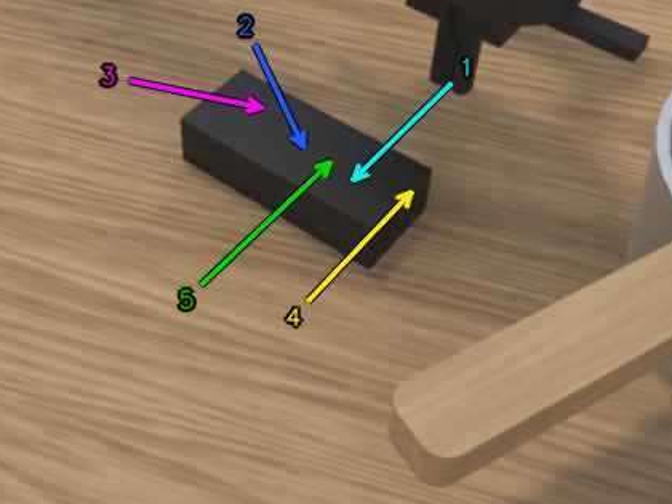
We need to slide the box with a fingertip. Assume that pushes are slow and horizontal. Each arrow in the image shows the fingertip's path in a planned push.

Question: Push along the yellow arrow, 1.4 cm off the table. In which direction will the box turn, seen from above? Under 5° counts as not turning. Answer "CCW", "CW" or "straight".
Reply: CCW
